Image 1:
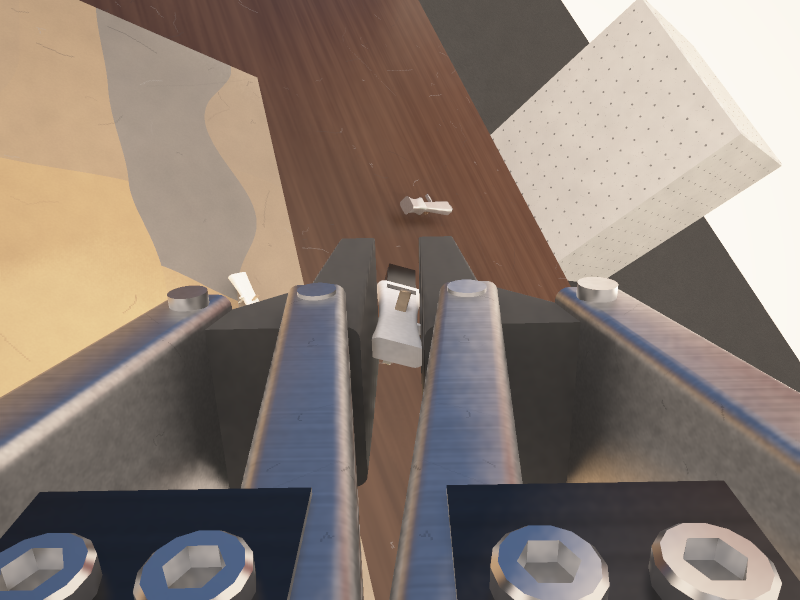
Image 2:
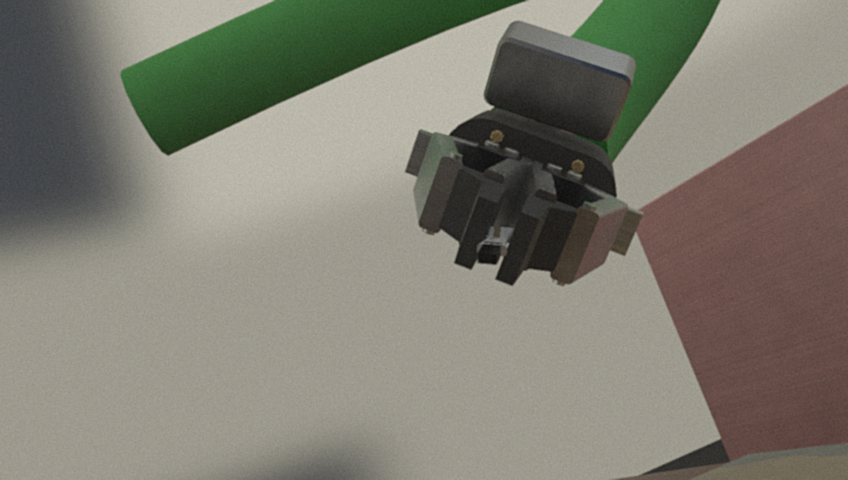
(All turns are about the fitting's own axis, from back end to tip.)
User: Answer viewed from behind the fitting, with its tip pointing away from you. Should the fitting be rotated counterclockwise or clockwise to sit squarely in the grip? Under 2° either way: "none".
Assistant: counterclockwise
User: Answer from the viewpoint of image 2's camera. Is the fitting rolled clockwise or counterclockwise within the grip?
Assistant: counterclockwise
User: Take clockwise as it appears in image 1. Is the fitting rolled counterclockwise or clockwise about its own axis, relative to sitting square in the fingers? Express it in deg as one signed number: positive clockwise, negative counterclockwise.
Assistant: 17
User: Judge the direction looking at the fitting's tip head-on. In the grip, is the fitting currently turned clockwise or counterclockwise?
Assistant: counterclockwise
